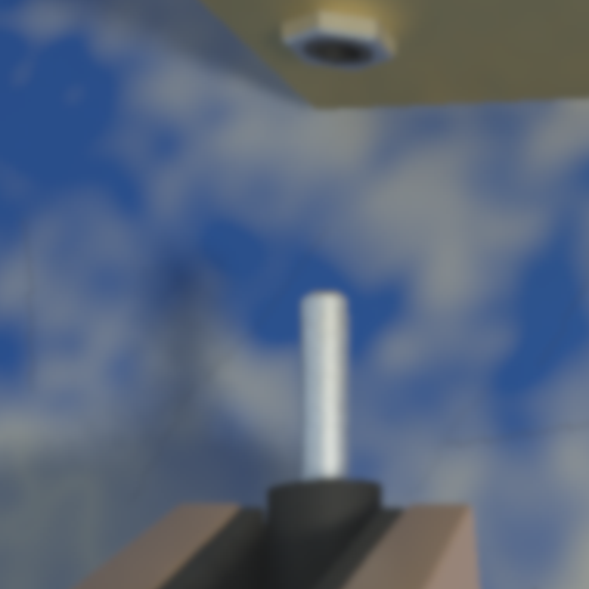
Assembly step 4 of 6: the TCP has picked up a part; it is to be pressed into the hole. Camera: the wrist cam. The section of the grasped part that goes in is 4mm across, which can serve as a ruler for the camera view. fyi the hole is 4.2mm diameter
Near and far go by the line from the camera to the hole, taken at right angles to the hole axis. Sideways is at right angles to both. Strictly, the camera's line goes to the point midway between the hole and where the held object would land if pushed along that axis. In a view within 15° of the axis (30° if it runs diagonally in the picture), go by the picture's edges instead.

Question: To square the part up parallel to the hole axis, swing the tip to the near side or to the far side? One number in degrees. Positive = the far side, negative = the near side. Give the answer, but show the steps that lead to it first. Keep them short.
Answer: If it were straight, the part would be seen about 75° from end-on
It's seen about 74° from end-on
Its back end leans 75 - 74 = 1° to the near side, so its tip points to the far side
Final answer: -1

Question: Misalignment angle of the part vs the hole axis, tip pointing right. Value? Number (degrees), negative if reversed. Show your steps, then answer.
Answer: Tip at (324, 295)
20 mm back along its center line: (325, 510)
If it were straight, that would be at (312, 511)
The difference has a component of 12.8 px right
At about 12.04 px/mm, that's 12.8 / 12.04 = 1.1 mm
Its back end leans asin(1.1 / 20) = 3° that way, so its tip points left
Final answer: -3
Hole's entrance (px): (338, 52)
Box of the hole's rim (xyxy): [315, 43, 361, 60]
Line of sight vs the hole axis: 68°
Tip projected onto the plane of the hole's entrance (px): (338, 52)
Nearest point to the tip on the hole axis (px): (324, 295)
